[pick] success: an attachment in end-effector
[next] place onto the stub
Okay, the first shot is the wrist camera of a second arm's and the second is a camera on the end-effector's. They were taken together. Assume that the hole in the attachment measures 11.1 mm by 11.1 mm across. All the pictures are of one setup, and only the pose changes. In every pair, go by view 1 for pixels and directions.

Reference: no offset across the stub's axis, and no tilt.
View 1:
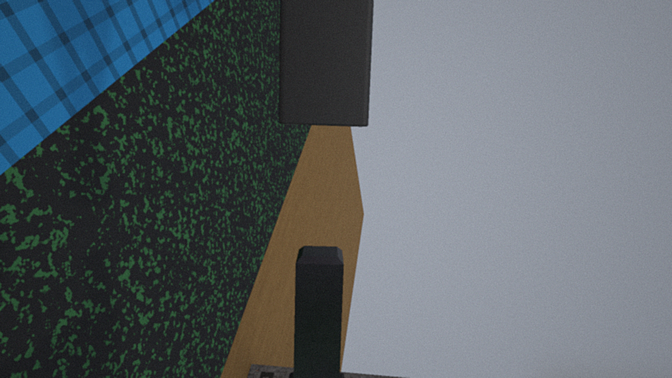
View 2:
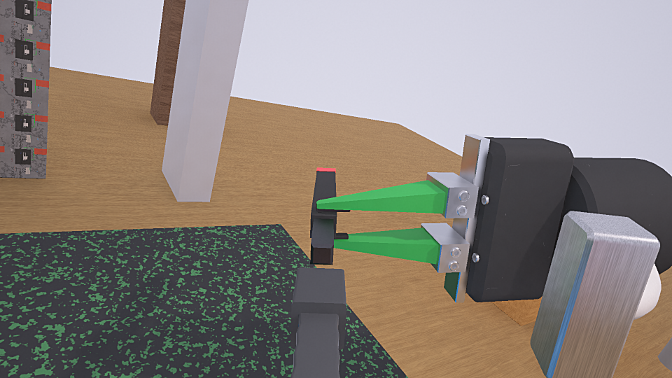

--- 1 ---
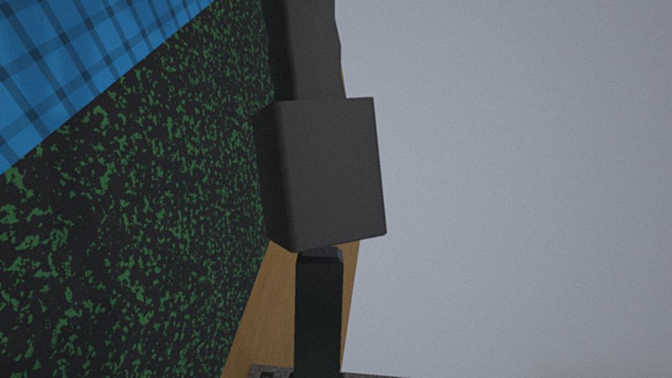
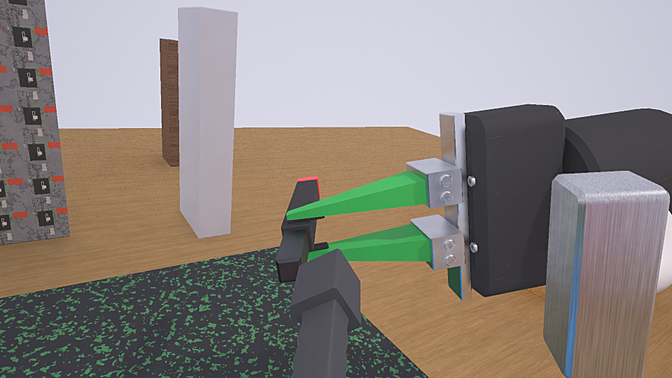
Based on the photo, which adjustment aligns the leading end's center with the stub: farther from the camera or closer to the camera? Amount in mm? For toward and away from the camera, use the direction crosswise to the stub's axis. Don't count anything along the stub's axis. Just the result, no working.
farther, 16.2 mm
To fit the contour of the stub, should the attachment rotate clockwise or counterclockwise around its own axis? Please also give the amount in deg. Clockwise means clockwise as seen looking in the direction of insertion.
clockwise, 22°
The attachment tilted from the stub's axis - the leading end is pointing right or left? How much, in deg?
right, 8°

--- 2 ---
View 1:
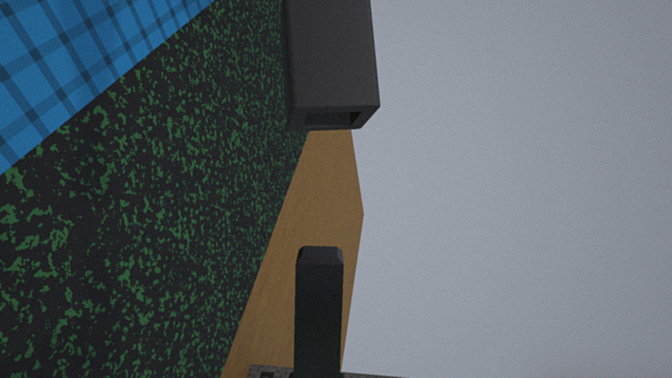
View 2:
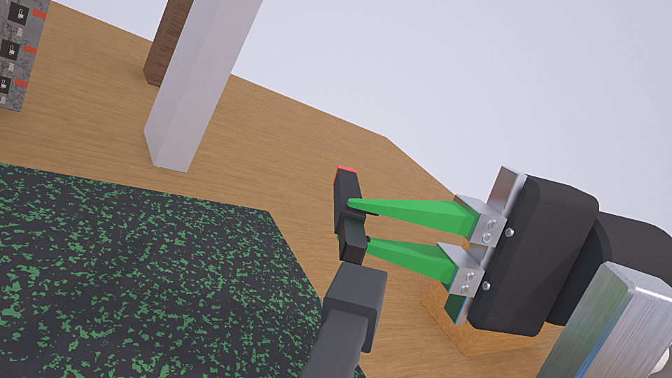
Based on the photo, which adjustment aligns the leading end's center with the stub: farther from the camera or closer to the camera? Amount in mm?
farther, 1.1 mm
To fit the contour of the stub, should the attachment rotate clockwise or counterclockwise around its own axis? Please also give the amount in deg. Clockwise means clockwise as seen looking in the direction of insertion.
clockwise, 9°
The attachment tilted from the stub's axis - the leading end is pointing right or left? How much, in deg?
right, 6°
